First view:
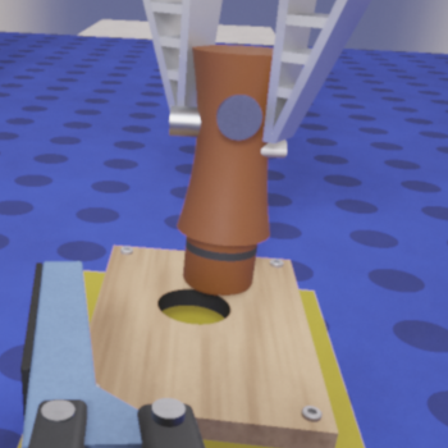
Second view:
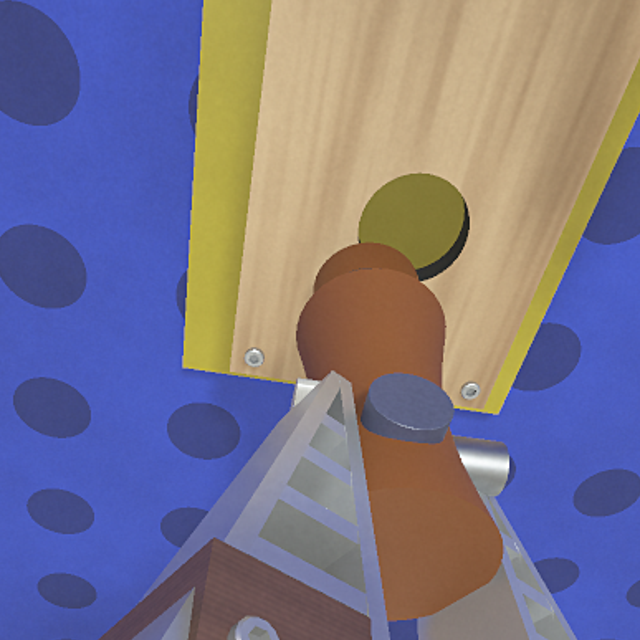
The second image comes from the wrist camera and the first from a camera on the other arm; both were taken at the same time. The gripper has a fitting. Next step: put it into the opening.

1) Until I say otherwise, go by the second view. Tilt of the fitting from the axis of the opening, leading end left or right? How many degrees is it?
1.2° right
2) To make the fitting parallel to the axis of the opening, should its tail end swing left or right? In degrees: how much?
1.2° right
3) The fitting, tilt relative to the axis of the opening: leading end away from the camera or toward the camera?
Toward
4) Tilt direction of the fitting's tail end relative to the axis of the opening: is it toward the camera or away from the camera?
Away
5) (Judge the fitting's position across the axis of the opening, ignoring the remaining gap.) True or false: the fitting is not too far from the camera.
False
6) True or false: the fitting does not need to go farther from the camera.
True
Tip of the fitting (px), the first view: (217, 281)
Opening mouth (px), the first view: (193, 305)
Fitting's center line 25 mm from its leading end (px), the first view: (225, 209)
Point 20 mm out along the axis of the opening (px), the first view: (199, 248)
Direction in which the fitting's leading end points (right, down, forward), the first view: [-0.03, 0.92, 0.38]
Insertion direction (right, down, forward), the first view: [-0.03, 0.91, 0.42]
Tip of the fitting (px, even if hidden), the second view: (365, 290)
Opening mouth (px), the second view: (413, 231)
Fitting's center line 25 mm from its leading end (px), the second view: (372, 356)
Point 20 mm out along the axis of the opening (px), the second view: (426, 273)
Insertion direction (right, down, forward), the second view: [0.00, -0.67, 0.74]
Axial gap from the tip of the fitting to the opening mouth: 2.8 mm
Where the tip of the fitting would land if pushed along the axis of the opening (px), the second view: (365, 284)
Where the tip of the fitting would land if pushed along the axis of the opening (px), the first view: (216, 288)
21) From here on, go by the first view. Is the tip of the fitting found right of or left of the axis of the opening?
Right
